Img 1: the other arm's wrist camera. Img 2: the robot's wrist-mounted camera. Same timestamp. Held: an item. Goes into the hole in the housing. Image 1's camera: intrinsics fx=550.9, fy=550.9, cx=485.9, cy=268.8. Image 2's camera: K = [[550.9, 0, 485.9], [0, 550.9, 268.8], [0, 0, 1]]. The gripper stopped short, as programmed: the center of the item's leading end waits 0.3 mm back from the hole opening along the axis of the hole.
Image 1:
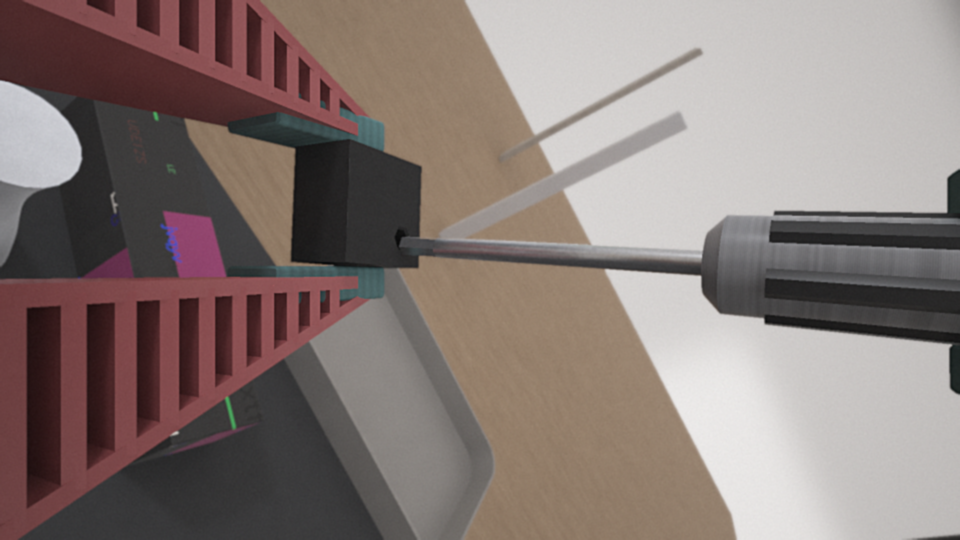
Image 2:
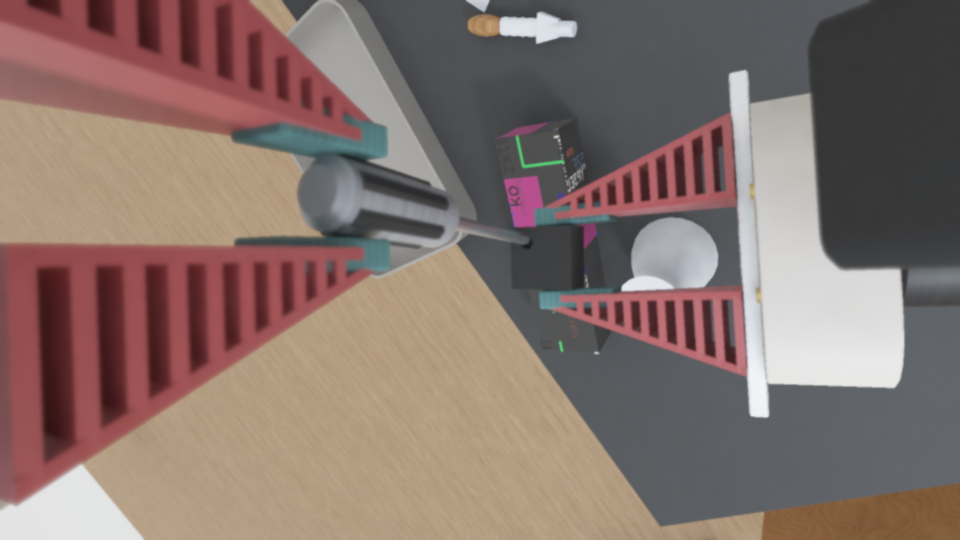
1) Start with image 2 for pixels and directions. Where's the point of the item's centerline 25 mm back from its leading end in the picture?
(499, 233)
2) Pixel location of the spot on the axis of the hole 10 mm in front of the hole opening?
(516, 242)
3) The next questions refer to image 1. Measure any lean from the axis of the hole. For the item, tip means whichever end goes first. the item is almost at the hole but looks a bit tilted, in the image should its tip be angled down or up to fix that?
its tip should be angled down.
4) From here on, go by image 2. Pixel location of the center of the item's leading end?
(525, 239)
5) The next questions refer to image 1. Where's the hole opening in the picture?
(402, 238)
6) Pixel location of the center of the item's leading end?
(404, 245)
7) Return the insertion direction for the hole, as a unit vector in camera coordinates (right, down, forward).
[-0.88, 0.00, 0.47]
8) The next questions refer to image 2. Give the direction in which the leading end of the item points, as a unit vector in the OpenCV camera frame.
[0.45, 0.04, 0.89]
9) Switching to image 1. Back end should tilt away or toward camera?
away
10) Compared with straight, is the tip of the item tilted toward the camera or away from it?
The tip is tilted 2.2° away from the camera.
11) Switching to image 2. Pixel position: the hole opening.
(526, 243)
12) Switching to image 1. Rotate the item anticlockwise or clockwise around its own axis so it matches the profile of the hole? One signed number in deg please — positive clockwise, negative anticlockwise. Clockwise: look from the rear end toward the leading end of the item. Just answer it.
12.9
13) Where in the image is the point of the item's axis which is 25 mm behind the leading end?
(495, 250)
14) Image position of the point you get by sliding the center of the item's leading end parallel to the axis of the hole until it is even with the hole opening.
(403, 245)
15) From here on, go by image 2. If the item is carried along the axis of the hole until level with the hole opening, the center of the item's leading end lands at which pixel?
(525, 239)
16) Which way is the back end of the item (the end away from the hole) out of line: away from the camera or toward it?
Toward it
